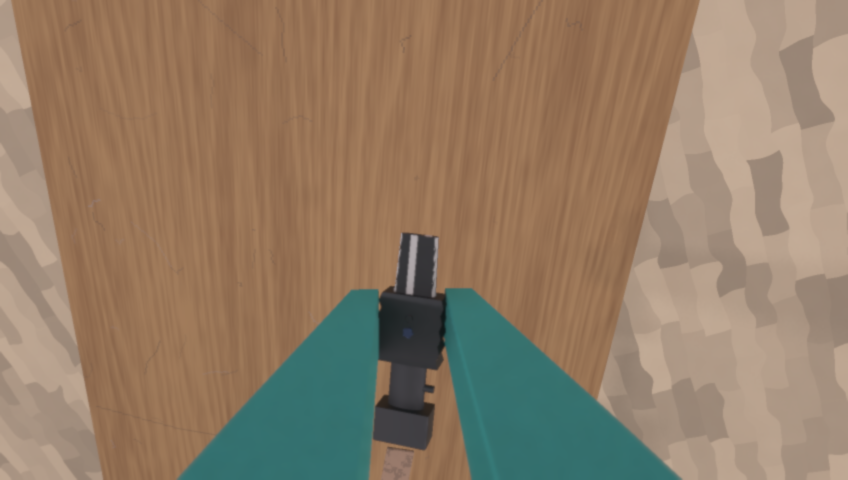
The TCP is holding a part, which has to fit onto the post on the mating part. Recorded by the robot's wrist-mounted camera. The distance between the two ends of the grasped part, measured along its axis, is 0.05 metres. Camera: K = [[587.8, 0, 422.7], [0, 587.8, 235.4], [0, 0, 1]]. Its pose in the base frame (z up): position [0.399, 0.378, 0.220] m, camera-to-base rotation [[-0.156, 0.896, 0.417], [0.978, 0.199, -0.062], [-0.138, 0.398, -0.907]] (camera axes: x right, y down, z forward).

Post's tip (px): (400, 449)
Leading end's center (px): (402, 438)
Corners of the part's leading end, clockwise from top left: (381, 426), (432, 436), (425, 451), (371, 440)
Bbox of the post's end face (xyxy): [387, 445, 414, 452]
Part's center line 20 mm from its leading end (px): (409, 359)
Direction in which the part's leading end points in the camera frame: [-0.08, 0.98, 0.16]
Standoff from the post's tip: 4 mm
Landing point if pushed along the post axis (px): (400, 452)
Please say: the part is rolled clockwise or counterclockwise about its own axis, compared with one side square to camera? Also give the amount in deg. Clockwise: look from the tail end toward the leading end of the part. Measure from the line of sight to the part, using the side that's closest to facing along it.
13 deg clockwise
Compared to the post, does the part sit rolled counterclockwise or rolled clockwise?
Clockwise
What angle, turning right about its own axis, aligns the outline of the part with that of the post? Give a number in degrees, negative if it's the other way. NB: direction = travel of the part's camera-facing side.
17
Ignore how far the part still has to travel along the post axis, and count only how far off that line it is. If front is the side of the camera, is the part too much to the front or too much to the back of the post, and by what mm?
Too much to the front, 1 mm.
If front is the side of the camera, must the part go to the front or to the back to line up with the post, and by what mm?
To the back, 1 mm.
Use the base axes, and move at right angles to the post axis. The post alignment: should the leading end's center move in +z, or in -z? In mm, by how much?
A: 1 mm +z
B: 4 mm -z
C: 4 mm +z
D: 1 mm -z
D
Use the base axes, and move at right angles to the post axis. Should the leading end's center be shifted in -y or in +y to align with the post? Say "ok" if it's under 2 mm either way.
ok
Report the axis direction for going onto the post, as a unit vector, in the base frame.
[0.97, 0.00, 0.23]
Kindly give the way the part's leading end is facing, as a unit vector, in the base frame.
[0.96, 0.10, 0.26]
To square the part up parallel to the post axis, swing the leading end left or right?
Left
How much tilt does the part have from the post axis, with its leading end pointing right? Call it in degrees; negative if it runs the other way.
6
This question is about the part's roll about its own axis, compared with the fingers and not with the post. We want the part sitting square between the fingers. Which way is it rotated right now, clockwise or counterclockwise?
Right now it's rotated clockwise, by 16°.
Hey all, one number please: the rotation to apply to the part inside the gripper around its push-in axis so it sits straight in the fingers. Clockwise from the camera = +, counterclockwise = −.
-16°
